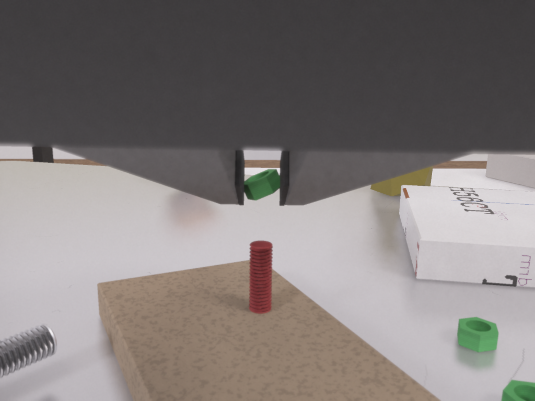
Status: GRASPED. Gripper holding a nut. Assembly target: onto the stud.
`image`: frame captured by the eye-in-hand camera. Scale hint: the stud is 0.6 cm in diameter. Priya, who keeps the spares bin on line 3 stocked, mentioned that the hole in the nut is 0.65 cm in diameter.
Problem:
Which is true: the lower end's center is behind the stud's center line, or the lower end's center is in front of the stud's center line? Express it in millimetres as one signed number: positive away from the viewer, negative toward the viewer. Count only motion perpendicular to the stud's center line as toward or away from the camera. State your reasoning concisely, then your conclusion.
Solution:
Lower end at (265, 192), stud at (261, 243)
Gap along the axis ≈ 8.7 mm
Pushed straight on, it lands at (265, 222)
Its miss has a component of 21.4 px away from the viewer
Scale that way ≈ 1.15 px/mm
Offset = 21.4 / 1.15 = 18.6 mm
Final answer: 18.6

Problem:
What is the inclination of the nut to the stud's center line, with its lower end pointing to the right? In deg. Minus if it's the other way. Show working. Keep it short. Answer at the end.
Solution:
Lower end at (265, 192)
10 mm back along its center line: (251, 160)
If it were straight, that would be at (266, 157)
The difference has a component of 15.4 px to the left
At about 3.61 px/mm, that's 15.4 / 3.61 = 4.3 mm
Its top leans asin(4.3 / 10) = 25° that way, so its lower end points to the right
Final answer: 25

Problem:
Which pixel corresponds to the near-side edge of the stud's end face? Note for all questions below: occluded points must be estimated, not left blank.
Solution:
(261, 247)

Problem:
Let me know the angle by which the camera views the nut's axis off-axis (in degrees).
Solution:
78 degrees

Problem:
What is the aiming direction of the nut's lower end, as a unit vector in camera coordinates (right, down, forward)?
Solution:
[0.41, 0.88, 0.23]

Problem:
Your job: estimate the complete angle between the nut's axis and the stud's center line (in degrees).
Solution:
25 degrees
